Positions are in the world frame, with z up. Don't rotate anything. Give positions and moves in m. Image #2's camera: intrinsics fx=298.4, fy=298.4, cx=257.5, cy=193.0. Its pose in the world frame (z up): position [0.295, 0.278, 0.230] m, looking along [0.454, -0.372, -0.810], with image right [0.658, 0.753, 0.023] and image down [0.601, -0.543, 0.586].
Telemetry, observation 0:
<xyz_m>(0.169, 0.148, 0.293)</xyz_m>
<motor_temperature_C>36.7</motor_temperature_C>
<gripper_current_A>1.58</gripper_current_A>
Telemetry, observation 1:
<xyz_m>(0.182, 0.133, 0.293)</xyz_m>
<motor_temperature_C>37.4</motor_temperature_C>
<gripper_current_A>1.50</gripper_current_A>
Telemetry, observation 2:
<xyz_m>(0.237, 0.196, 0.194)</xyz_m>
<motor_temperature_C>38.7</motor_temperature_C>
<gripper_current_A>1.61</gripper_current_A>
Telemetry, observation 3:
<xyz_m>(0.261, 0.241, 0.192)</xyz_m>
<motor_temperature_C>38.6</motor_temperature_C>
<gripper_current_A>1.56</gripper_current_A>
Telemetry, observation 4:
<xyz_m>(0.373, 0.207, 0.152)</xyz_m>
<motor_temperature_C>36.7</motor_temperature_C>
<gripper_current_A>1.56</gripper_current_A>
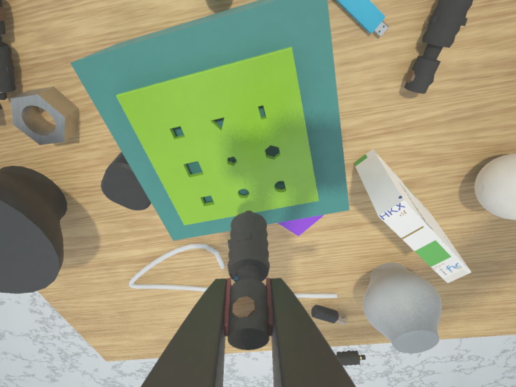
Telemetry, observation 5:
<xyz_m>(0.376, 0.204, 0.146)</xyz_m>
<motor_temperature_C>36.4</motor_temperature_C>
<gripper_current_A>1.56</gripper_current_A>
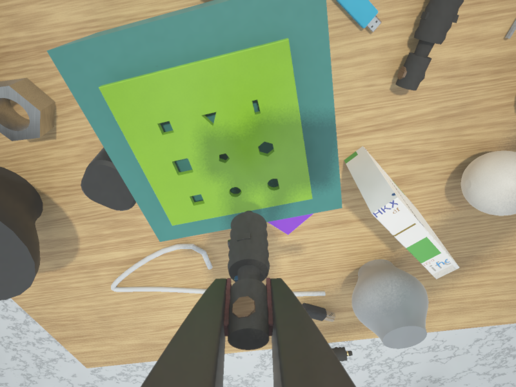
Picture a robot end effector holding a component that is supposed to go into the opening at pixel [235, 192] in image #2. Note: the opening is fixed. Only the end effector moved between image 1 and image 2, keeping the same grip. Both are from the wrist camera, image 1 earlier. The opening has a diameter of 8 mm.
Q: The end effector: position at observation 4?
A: (0.373, 0.207, 0.152)
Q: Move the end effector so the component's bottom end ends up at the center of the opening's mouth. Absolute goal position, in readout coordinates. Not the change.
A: (0.374, 0.194, 0.117)
